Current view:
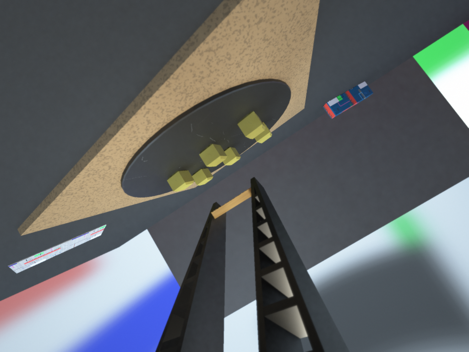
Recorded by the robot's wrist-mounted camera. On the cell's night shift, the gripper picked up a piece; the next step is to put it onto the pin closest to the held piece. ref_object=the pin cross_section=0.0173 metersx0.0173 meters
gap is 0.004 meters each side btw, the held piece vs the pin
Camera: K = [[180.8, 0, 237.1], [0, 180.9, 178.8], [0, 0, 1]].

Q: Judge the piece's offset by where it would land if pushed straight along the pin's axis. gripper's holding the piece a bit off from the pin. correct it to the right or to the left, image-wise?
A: to the right
